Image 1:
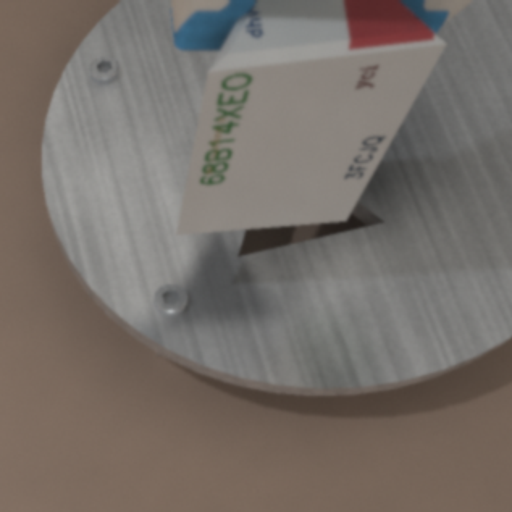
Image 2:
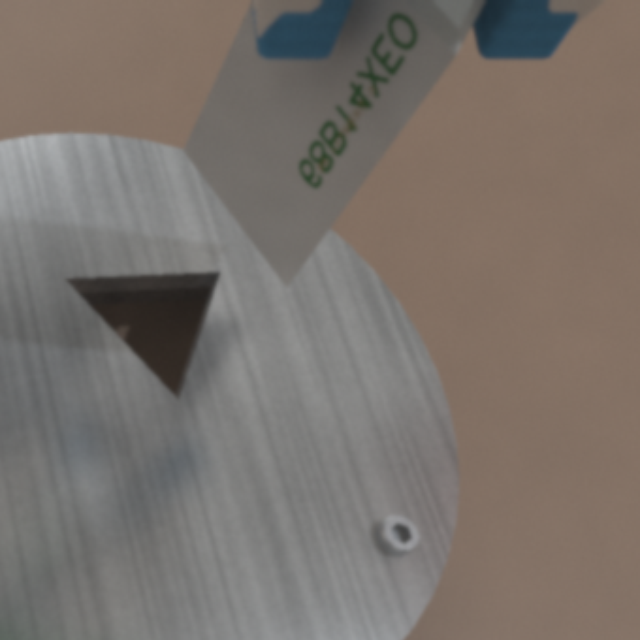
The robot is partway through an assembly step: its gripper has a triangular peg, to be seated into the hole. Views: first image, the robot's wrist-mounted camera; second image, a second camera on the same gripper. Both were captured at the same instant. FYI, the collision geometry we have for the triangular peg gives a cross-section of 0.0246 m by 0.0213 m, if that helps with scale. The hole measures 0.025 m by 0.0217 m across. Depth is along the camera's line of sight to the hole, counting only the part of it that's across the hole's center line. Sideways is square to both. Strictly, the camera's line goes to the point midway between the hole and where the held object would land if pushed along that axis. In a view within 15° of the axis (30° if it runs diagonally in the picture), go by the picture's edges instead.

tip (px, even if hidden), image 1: (253, 192)
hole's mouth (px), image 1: (298, 204)
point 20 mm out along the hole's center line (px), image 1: (330, 131)
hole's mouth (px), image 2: (155, 315)
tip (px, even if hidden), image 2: (270, 207)
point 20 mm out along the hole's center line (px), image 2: (204, 223)
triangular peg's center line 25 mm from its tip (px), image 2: (368, 51)
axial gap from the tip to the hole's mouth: 16.6 mm
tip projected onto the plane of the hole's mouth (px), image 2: (223, 283)
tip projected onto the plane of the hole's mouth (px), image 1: (234, 246)
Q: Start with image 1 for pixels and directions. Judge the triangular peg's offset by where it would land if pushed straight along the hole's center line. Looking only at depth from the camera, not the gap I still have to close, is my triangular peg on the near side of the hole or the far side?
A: It's on the near side.
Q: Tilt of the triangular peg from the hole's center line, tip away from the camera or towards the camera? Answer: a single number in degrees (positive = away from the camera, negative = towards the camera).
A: 0.0
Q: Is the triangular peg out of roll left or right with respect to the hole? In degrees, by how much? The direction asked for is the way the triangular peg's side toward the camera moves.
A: left, 10.3°
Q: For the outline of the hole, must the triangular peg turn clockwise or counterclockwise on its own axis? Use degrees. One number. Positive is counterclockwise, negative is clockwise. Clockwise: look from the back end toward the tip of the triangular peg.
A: 10.3
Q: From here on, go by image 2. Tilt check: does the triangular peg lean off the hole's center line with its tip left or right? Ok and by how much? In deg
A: 0.0°
